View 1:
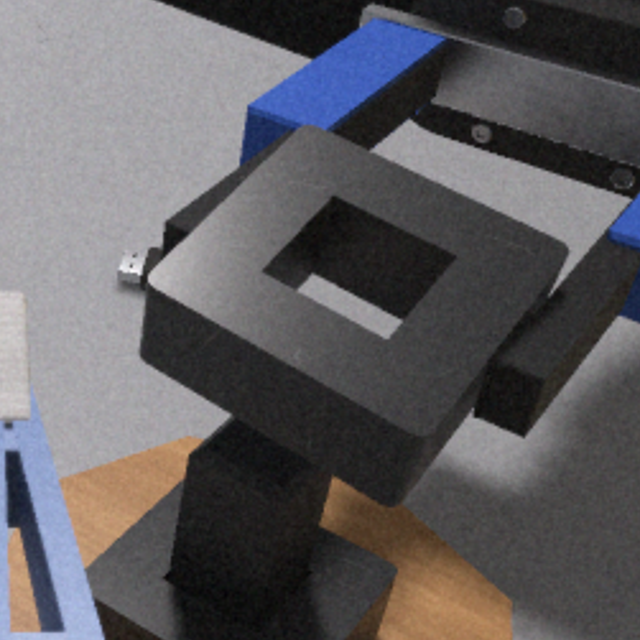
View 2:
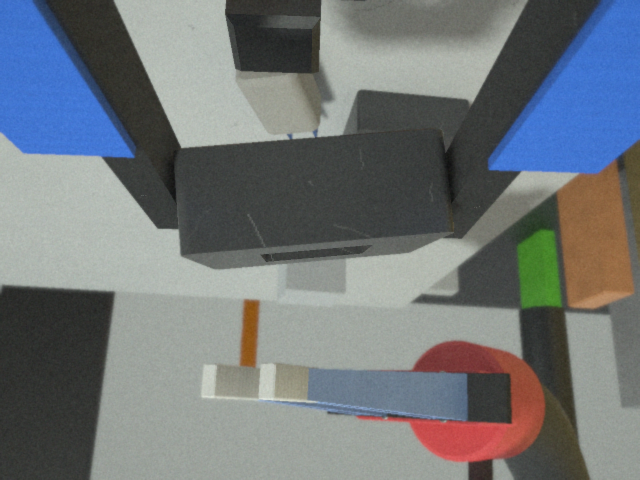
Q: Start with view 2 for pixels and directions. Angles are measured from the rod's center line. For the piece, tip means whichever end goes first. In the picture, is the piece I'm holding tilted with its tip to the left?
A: Yes

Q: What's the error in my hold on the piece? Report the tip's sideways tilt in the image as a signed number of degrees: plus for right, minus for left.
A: -7°

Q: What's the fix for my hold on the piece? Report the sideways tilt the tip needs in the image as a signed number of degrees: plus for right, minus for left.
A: 7°

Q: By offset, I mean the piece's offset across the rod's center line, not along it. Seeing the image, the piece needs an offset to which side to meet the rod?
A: The left

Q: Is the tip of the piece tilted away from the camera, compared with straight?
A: No

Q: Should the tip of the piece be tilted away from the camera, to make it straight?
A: Yes
